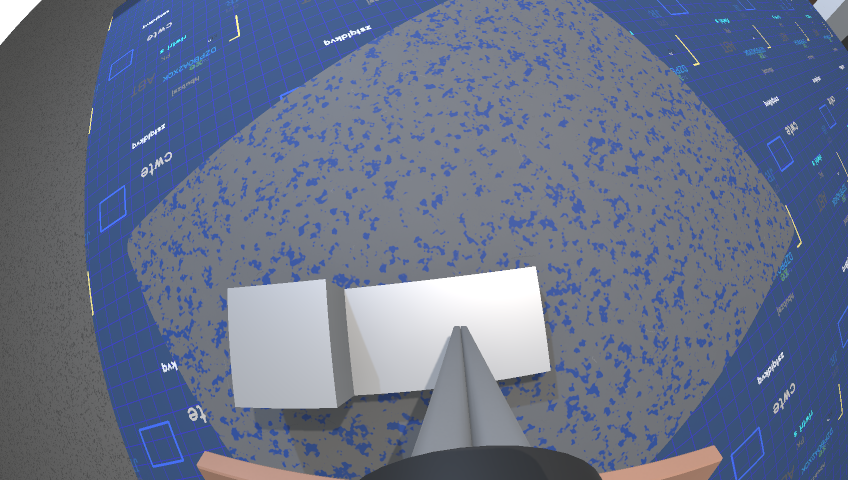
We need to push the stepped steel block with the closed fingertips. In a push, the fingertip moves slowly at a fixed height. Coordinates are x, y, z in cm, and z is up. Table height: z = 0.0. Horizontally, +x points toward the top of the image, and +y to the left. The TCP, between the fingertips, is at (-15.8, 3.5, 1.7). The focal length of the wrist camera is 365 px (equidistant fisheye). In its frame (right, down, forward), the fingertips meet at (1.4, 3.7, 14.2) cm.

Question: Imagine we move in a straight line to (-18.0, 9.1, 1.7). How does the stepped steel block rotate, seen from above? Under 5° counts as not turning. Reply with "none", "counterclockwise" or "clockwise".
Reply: clockwise
